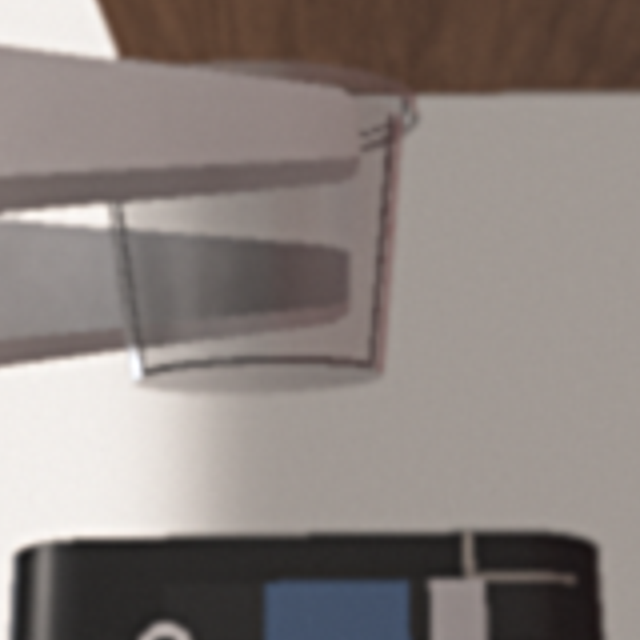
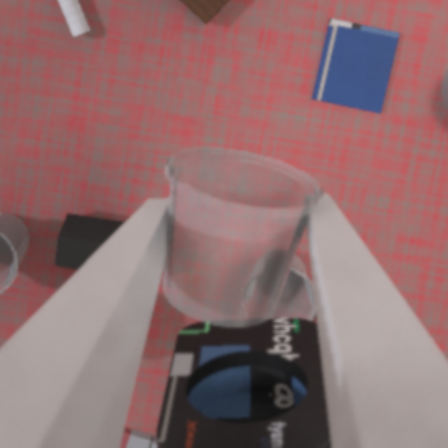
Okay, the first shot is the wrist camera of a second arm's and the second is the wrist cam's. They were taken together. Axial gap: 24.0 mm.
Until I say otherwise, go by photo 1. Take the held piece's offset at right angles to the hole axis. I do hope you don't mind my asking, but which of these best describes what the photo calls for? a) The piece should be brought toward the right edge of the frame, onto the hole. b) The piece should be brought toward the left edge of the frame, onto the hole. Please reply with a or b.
a
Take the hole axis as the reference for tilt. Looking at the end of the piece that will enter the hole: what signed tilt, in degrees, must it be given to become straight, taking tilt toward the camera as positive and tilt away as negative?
13.2°
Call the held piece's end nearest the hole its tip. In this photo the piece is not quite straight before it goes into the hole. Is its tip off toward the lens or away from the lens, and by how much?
Away from the lens, 13.2°
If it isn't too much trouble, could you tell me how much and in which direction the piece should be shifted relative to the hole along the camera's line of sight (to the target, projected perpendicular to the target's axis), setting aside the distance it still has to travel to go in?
5.7 mm toward the camera
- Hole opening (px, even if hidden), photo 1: (272, 586)
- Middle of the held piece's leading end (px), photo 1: (258, 380)
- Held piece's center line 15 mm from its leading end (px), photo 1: (254, 242)
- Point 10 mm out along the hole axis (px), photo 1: (272, 490)
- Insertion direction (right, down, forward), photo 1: [0.03, 0.93, -0.36]
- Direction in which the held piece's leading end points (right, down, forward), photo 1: [0.04, 0.99, -0.14]
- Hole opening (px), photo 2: (247, 383)
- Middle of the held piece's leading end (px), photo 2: (220, 294)
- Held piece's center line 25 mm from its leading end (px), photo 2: (241, 195)
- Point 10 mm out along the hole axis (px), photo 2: (245, 345)
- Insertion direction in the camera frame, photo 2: [0.02, 0.99, 0.14]
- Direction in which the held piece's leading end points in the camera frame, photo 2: [-0.21, 0.96, 0.16]
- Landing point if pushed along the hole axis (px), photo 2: (223, 388)
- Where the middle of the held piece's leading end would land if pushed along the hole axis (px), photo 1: (258, 599)
